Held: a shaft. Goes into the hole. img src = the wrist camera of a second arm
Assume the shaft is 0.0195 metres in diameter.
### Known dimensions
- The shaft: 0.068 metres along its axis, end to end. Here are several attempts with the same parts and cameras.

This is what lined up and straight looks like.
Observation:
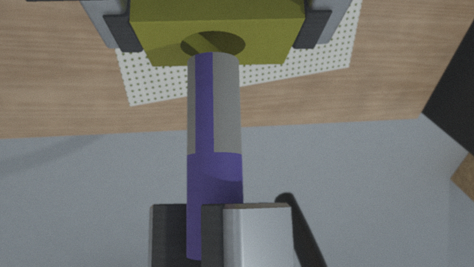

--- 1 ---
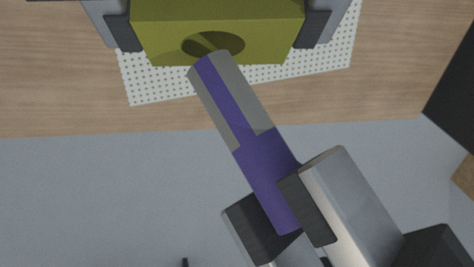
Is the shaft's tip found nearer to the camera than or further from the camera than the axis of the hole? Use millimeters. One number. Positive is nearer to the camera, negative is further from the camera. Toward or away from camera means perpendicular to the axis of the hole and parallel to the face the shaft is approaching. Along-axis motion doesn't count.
-6.4
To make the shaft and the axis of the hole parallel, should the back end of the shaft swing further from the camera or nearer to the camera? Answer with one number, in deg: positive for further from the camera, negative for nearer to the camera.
+1
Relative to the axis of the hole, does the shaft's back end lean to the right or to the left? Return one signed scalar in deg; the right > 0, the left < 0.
+29
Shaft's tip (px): [207, 64]

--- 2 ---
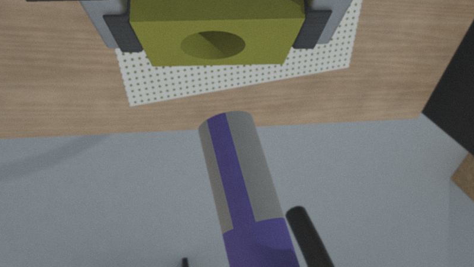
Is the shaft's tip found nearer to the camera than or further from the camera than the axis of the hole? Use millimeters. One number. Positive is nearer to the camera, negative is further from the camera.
+4.3
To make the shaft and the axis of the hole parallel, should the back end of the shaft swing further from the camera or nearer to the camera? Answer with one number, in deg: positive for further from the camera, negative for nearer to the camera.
+13
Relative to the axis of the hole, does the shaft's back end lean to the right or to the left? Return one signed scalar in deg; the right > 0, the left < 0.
+13
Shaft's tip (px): [225, 124]

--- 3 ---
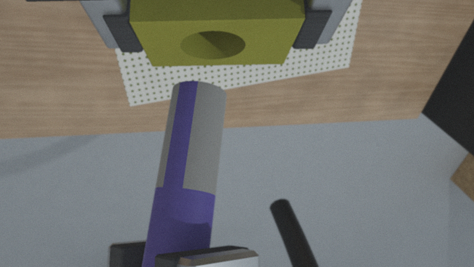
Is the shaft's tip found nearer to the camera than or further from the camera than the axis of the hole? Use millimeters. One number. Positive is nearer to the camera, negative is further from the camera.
+4.0
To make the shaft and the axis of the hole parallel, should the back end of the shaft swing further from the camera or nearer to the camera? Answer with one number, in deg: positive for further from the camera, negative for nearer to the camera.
+6
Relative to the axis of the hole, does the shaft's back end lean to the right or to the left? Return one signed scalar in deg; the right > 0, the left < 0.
-7
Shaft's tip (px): [199, 93]

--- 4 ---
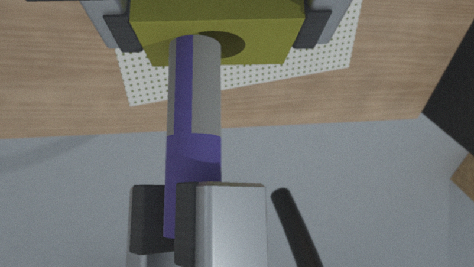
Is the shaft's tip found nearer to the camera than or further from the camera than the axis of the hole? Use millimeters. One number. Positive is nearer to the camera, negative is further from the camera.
+0.5
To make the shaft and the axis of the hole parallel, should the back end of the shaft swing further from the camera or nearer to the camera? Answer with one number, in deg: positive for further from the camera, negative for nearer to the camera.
0
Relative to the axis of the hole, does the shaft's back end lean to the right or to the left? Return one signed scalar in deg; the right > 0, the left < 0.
-1
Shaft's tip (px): [195, 46]

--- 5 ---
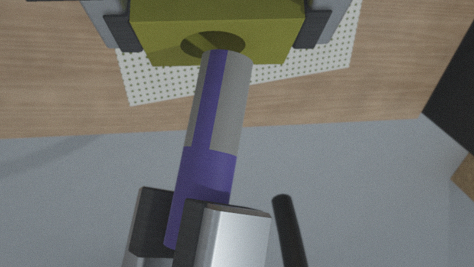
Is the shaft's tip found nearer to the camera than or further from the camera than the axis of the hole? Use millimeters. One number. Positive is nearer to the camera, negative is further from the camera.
+0.3
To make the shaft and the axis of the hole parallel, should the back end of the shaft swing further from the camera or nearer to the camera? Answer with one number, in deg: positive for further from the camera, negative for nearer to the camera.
-2
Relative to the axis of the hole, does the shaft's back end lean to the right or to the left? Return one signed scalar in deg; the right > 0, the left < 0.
-11
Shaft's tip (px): [227, 60]
